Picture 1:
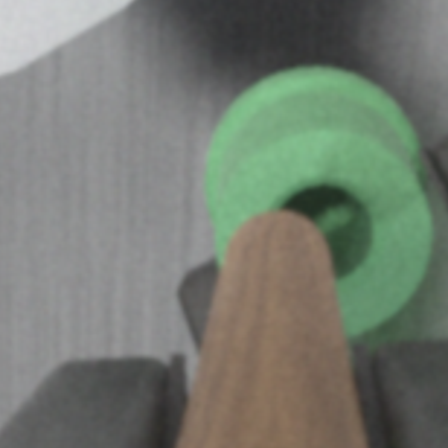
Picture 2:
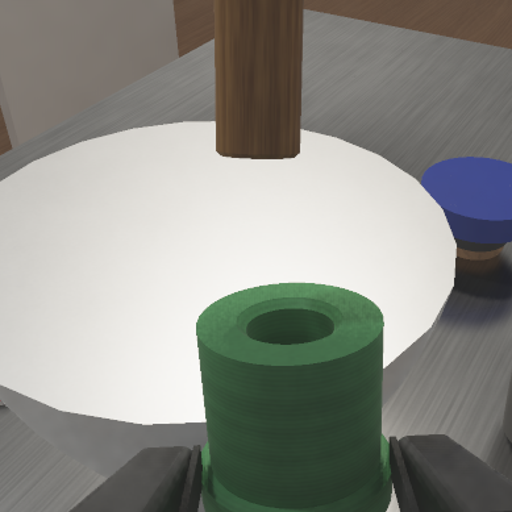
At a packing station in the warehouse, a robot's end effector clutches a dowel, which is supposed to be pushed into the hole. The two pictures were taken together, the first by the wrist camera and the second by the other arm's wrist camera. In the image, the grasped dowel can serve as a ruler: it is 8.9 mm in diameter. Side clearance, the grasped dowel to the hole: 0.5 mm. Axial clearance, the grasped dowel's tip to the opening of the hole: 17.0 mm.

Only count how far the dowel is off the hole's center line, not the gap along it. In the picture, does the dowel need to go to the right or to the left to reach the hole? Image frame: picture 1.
It needs to go to the right.
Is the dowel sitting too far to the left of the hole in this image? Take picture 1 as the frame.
Yes
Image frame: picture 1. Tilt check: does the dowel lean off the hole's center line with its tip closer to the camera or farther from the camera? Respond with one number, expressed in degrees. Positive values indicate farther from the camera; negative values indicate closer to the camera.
9.4
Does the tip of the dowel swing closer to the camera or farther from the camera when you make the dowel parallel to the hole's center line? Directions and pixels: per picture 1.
closer
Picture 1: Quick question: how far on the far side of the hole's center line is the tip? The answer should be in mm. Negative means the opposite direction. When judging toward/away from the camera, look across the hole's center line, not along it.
-3.5
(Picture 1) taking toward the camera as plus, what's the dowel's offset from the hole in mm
+3.5 mm
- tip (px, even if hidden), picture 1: [277, 262]
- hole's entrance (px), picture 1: [323, 236]
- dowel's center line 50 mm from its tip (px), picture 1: [273, 411]
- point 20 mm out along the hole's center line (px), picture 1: [334, 308]
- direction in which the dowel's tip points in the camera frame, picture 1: [-0.01, -0.04, 1.00]
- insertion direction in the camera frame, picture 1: [-0.03, -0.20, 0.98]
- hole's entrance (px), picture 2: [289, 319]
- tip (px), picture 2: [258, 156]
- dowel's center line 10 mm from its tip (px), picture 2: [258, 55]
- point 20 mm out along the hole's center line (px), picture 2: [282, 136]
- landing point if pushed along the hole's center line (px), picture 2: [266, 301]
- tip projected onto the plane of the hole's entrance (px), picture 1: [274, 205]
